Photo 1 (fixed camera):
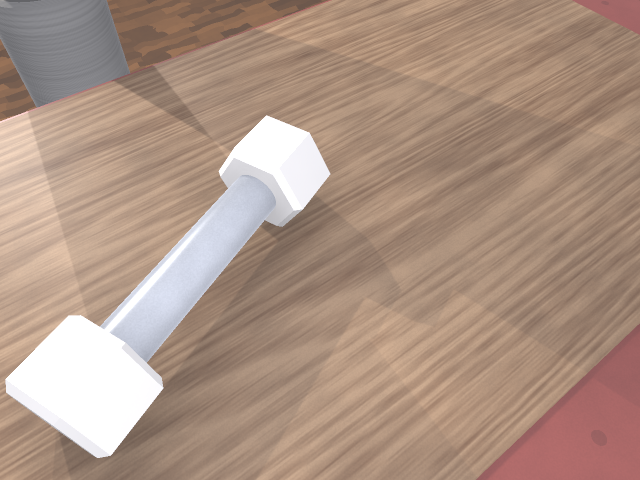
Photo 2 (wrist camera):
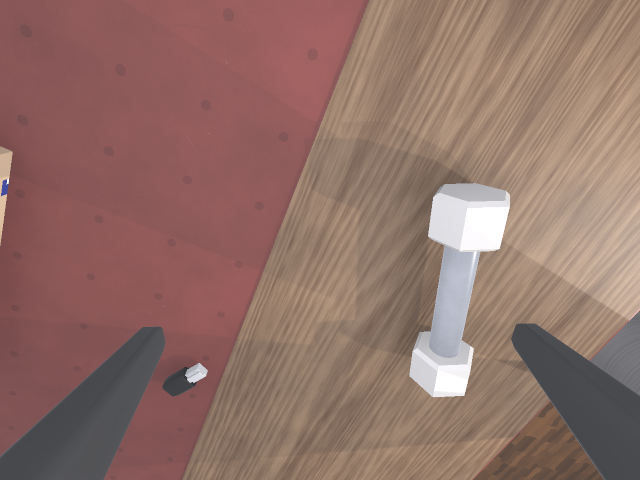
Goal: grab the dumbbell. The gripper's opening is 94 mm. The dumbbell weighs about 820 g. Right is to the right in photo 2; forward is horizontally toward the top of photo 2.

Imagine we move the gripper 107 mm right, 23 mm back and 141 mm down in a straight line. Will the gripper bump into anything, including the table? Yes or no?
No
